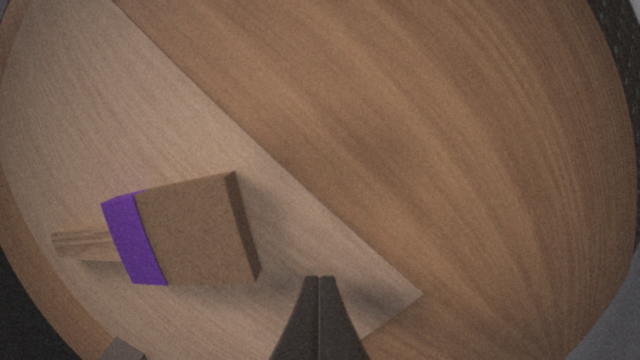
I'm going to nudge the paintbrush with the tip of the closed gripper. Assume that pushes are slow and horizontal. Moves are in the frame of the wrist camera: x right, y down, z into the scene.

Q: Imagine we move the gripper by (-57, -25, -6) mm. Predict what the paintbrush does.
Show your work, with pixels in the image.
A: The push goes from (319, 285) to (178, 222).
In the image, it goes mostly left.
The center of mass is at (129, 239).
The push's line passes above the center of mass.
Pushing left, above the center of mass, turns it counterclockwise.
Answer: It slides, and turns counterclockwise by about 10° (seen from above).

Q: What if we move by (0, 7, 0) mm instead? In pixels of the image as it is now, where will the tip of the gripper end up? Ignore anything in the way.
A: (319, 299)

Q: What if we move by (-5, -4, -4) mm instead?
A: (306, 280)

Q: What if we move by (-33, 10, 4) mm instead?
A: (244, 297)
